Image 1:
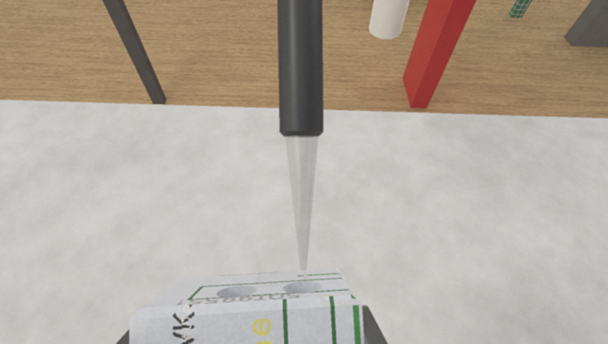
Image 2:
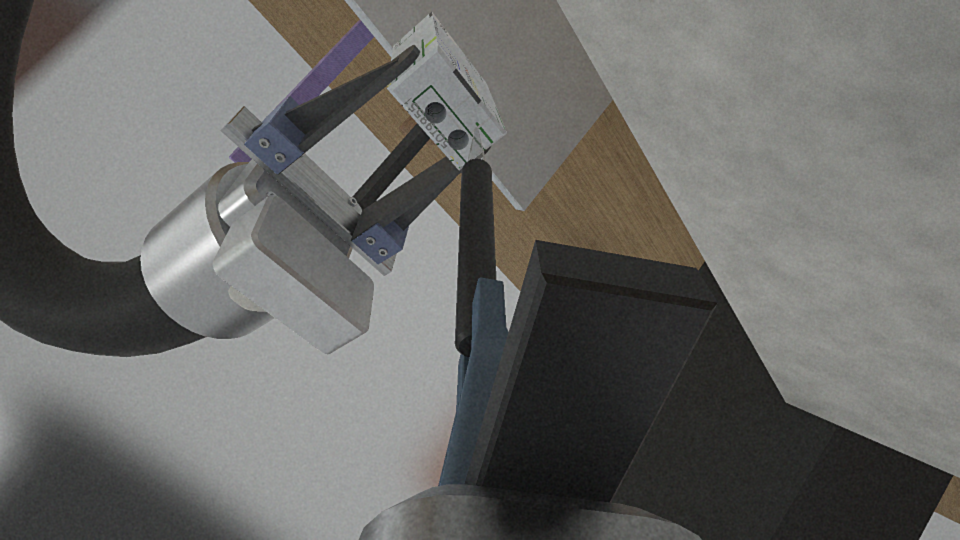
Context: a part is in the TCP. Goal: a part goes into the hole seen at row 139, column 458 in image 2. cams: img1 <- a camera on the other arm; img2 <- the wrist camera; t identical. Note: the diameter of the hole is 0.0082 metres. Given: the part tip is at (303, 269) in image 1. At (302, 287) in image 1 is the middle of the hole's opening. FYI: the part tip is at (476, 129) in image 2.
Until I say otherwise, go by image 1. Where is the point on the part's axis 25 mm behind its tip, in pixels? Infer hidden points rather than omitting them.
(302, 163)
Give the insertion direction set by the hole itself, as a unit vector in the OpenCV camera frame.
[0.05, 1.00, -0.08]
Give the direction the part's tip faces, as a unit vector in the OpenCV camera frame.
[0.01, 1.00, 0.06]
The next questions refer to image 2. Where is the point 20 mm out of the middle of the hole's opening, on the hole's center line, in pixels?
(462, 159)
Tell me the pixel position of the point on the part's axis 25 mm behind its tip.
(476, 161)
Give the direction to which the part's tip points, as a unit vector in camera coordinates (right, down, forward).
[-0.01, -0.64, 0.76]
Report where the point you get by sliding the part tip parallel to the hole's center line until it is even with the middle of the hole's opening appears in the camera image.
(476, 127)
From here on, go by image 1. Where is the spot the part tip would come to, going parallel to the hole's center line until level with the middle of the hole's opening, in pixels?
(303, 276)
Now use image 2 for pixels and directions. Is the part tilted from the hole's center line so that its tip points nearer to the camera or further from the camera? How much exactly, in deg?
5° nearer
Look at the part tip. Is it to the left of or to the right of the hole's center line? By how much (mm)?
7.7 mm right
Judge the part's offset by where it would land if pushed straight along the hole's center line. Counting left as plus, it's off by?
-7.7 mm
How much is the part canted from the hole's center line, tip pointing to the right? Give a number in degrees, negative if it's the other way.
7
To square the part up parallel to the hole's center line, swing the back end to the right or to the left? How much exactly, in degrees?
7° right
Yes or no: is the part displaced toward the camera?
Yes
